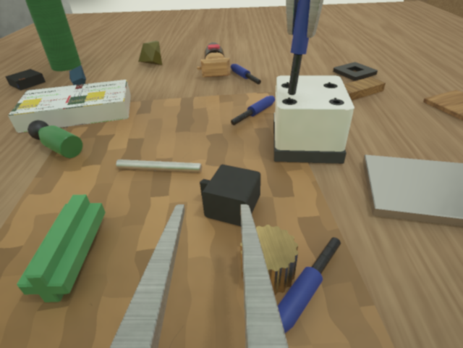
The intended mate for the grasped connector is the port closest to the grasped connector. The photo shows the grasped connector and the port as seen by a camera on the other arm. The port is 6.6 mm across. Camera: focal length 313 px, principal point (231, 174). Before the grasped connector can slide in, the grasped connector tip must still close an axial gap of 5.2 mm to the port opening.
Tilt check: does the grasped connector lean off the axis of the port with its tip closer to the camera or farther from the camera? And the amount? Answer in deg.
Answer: Closer, 9°

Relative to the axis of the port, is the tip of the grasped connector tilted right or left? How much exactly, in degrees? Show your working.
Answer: Tip at (291, 94)
50 mm back along its center line: (303, 22)
If it were straight, that would be at (297, 23)
The difference has a component of 5.7 px right
At about 1.51 px/mm, that's 5.7 / 1.51 = 3.8 mm
Its tail end leans asin(3.8 / 50) = 4° that way, so its tip points left
Answer: Left, 4°

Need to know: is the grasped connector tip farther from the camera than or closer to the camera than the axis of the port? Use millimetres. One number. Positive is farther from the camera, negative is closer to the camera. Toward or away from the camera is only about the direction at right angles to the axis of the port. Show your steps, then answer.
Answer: Tip at (291, 94), port at (289, 101)
Gap along the axis ≈ 5.2 mm
Pushed straight in, it lands at (290, 100)
Its miss has a component of 0.9 px farther from the camera
Scale that way ≈ 0.56 px/mm
Offset = 0.9 / 0.56 = 1.6 mm
Answer: +1.6

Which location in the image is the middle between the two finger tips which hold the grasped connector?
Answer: (300, 35)

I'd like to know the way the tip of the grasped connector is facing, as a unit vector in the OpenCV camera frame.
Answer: [-0.07, 0.86, 0.50]

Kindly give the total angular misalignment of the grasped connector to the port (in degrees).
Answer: 10°
